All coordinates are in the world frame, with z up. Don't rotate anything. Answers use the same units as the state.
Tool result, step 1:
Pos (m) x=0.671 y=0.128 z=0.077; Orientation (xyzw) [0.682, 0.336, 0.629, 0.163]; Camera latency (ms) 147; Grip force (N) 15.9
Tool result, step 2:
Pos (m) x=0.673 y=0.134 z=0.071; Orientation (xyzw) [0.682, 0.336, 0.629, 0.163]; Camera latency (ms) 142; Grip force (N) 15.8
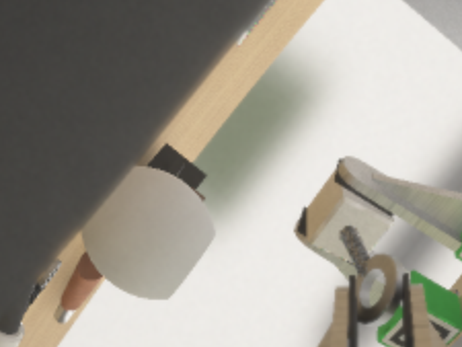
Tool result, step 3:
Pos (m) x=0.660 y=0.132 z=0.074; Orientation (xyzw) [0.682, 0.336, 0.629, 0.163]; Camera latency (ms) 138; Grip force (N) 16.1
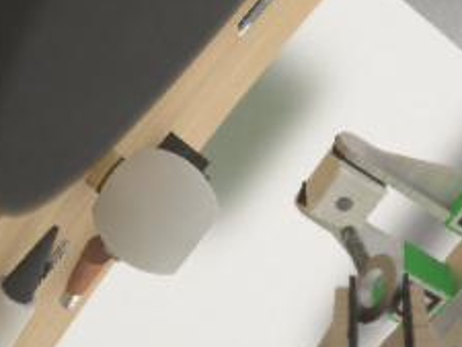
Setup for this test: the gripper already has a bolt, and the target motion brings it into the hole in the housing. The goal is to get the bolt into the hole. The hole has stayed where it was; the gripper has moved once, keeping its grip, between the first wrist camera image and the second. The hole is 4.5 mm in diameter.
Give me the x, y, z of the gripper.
x=0.660 y=0.132 z=0.074

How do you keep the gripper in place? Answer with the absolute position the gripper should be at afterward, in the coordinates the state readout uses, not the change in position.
x=0.660 y=0.132 z=0.074

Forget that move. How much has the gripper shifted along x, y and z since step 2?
x=-0.013 y=-0.002 z=0.003
